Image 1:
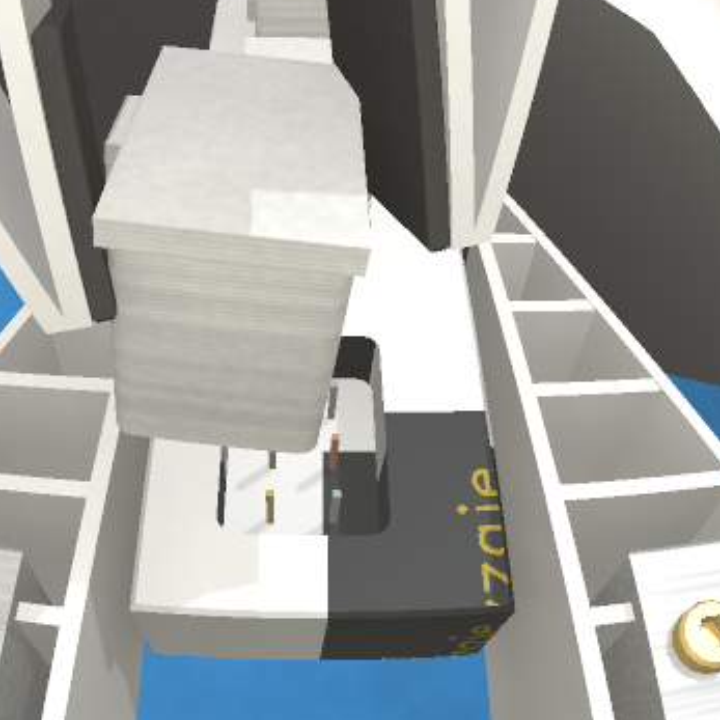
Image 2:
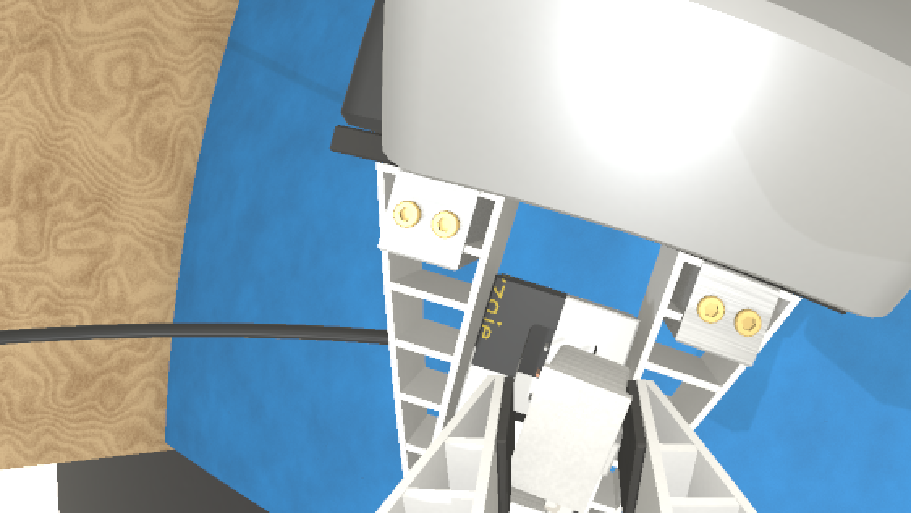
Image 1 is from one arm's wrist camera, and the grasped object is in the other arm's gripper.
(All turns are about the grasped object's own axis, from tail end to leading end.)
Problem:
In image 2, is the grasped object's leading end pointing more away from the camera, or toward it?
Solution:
Away
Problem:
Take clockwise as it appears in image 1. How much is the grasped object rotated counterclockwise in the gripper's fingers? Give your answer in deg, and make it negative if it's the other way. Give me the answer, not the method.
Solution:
-17
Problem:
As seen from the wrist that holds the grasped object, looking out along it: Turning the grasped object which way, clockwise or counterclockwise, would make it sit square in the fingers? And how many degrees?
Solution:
Counterclockwise, 17°
